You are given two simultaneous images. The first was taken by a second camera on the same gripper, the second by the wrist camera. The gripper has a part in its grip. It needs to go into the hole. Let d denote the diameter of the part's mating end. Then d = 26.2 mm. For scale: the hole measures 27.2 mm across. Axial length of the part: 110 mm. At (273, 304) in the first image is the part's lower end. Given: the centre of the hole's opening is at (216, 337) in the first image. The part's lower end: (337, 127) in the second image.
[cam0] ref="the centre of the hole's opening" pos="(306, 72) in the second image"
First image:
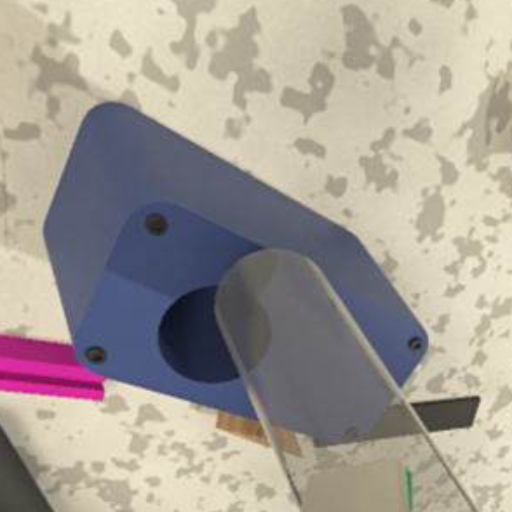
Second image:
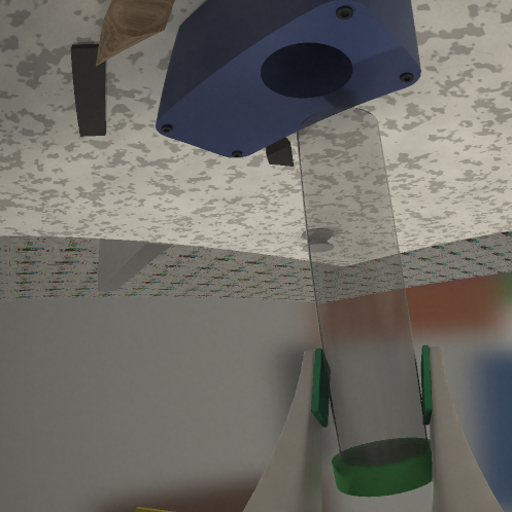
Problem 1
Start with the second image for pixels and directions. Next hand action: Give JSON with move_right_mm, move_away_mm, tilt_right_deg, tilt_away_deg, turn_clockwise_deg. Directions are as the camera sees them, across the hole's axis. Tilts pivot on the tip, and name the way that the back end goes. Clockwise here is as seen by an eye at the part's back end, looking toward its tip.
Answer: {"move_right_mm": -9.5, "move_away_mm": -15.6, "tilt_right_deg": -5, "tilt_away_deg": 0, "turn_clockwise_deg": 0}
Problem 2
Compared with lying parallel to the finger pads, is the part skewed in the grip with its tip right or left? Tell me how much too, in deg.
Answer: 7 degrees left
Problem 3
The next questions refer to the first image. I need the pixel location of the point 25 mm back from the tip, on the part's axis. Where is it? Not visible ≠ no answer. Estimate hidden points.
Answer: (306, 364)
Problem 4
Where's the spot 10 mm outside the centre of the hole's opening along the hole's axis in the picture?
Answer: (227, 361)
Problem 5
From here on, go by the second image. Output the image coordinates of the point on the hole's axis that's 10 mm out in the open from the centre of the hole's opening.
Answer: (305, 96)
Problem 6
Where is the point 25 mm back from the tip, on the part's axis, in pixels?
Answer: (346, 194)
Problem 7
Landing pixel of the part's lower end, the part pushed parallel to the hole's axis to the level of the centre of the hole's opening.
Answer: (336, 100)
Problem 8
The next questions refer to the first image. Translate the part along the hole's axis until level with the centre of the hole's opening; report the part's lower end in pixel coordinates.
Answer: (258, 276)
